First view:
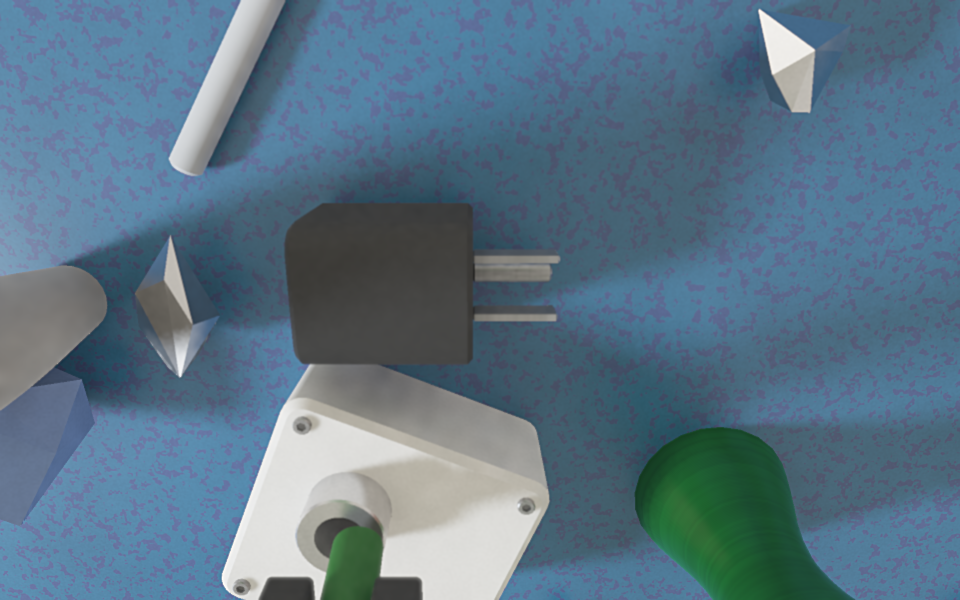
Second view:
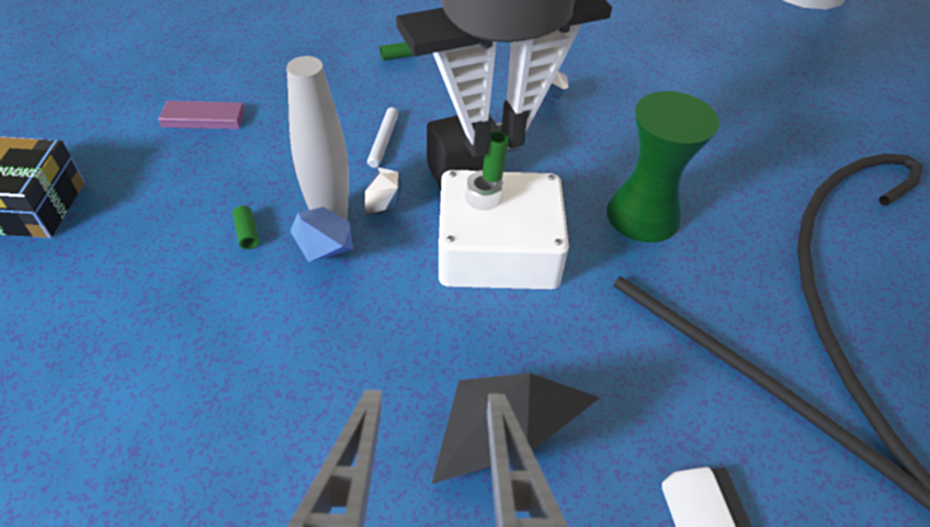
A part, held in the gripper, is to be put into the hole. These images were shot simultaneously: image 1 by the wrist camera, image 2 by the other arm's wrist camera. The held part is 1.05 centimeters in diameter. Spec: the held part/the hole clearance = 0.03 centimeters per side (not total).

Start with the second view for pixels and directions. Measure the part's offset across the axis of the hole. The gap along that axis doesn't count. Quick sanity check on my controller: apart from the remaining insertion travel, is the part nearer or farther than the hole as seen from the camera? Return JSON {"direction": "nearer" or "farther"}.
{"direction": "farther"}
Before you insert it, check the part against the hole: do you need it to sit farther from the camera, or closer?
Closer
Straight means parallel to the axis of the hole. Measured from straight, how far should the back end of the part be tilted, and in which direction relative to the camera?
2°, toward the camera
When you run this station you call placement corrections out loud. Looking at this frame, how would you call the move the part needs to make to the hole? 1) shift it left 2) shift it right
1
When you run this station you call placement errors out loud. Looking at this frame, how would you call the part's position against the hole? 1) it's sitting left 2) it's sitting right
2
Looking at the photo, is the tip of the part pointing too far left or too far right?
It's pointing too far left.
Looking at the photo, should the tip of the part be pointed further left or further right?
It should be pointed further right.
